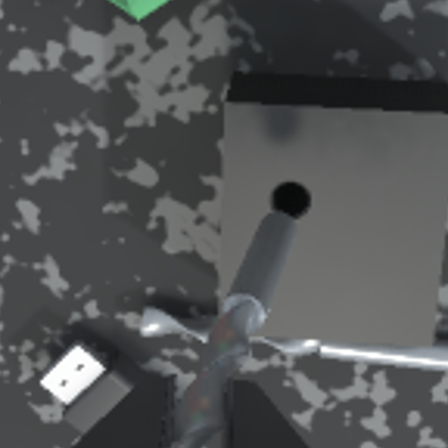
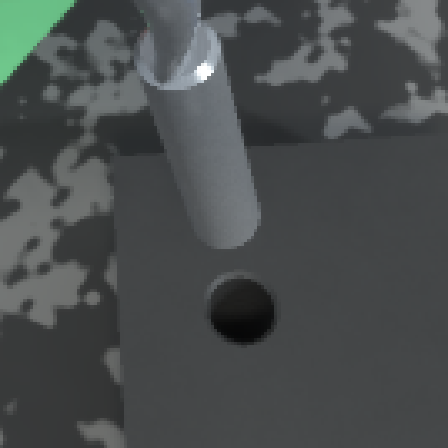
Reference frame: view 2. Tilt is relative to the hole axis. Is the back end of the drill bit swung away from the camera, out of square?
No
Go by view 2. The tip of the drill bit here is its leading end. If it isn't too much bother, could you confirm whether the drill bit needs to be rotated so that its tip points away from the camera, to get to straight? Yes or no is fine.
No
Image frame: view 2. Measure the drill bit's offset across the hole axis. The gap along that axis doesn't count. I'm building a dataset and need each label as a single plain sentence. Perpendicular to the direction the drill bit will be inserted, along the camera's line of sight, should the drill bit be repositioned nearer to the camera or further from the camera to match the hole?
It should be repositioned nearer to the camera.
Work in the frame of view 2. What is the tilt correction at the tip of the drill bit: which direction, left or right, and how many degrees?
Left, 7°
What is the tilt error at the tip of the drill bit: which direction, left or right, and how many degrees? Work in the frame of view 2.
Right, 7°
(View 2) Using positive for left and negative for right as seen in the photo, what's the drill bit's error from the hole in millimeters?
+1.8 mm
